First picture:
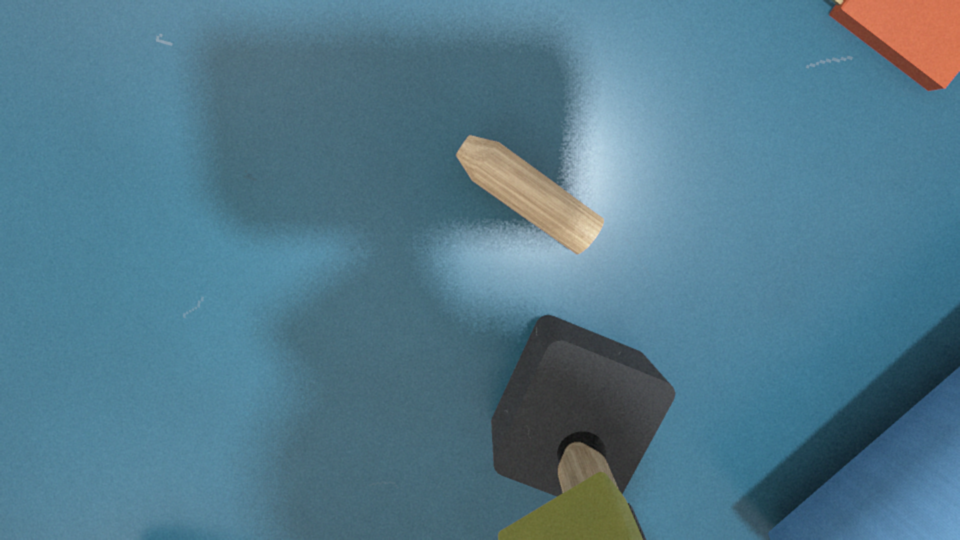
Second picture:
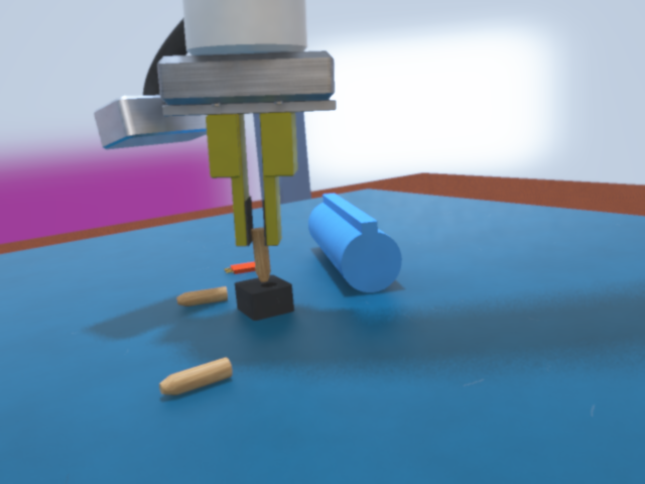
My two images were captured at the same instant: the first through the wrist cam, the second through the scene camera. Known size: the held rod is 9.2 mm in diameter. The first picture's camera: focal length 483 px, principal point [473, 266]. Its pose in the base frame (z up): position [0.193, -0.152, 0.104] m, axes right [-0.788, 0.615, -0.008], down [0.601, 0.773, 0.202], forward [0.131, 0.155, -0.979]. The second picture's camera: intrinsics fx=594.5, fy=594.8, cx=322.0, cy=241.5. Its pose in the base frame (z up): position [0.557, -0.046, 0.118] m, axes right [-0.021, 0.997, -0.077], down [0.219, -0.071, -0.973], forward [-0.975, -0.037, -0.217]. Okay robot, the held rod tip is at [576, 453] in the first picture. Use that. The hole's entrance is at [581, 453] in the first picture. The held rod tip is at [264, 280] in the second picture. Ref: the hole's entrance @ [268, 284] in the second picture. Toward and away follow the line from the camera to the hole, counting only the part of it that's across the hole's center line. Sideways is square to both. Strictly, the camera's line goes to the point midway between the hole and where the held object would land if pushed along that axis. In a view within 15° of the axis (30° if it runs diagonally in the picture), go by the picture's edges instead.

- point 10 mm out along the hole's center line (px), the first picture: [593, 485]
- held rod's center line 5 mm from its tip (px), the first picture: [582, 469]
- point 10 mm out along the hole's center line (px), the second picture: [267, 269]
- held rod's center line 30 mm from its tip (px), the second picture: [259, 232]
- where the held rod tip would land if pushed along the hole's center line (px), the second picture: [264, 285]
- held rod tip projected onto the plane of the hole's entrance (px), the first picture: [574, 444]
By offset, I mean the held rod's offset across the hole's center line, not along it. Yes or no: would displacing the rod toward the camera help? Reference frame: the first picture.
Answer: No
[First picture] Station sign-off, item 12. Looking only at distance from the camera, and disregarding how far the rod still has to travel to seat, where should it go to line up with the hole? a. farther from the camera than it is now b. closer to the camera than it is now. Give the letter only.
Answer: a
